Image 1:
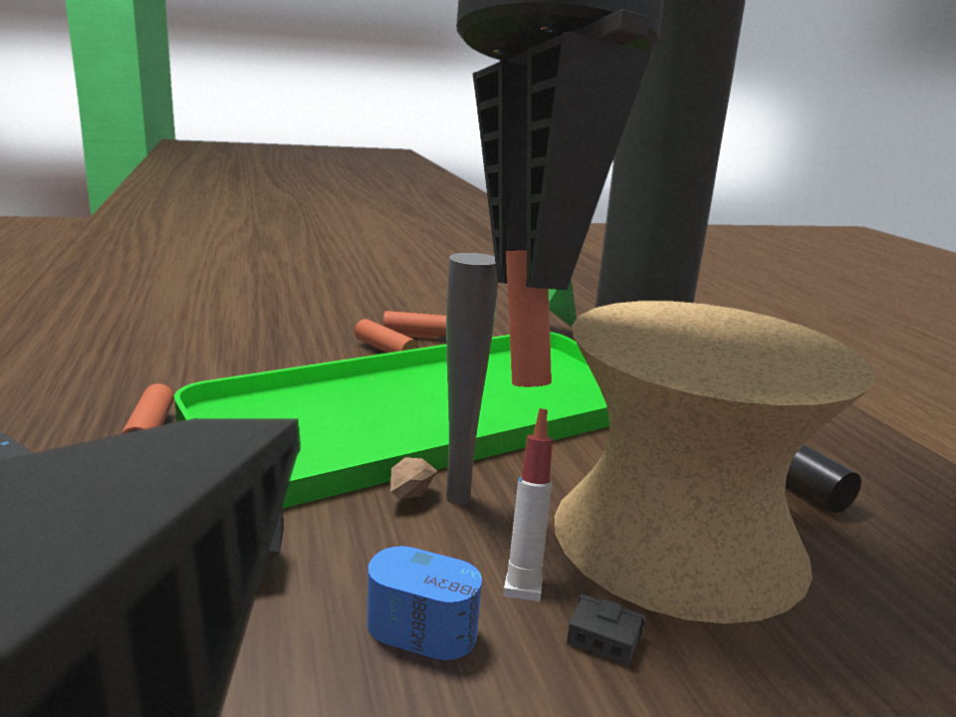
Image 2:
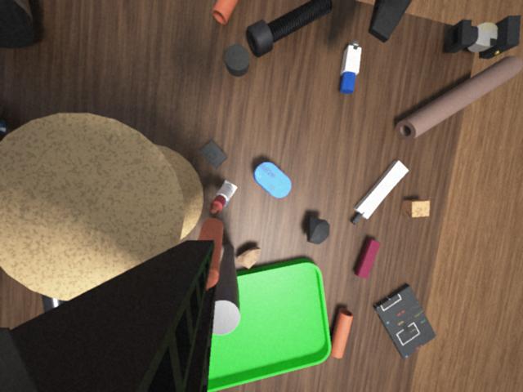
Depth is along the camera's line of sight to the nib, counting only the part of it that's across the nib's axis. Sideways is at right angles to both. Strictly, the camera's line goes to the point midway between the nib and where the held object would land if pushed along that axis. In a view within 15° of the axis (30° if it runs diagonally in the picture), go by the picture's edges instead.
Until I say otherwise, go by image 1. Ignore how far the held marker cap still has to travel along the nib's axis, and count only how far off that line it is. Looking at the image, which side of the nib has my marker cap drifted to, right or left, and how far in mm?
Left, 5.1 mm
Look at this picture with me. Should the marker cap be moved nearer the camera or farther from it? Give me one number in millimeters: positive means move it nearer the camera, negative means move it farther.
+7.1 mm
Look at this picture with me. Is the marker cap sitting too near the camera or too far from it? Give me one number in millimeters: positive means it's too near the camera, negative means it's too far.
-7.1 mm
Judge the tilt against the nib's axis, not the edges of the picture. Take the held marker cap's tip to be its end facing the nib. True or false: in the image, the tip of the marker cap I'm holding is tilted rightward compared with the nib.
True
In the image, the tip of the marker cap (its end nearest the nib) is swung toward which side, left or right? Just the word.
right
